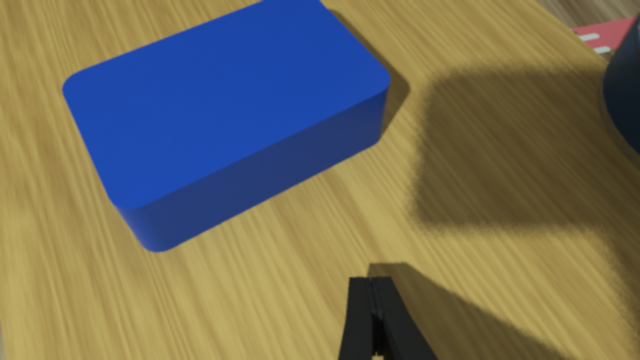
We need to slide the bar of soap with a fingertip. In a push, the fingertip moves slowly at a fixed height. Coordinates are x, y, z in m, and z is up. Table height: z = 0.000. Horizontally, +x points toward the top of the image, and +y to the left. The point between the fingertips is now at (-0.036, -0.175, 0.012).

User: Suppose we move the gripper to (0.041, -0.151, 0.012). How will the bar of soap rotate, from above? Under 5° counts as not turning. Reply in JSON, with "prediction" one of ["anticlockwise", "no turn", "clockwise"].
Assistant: {"prediction": "anticlockwise"}

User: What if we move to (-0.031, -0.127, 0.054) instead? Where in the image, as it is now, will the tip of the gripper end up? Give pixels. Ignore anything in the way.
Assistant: (145, 203)

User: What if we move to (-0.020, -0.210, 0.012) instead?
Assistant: (492, 243)

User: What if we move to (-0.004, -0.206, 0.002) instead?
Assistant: (460, 211)
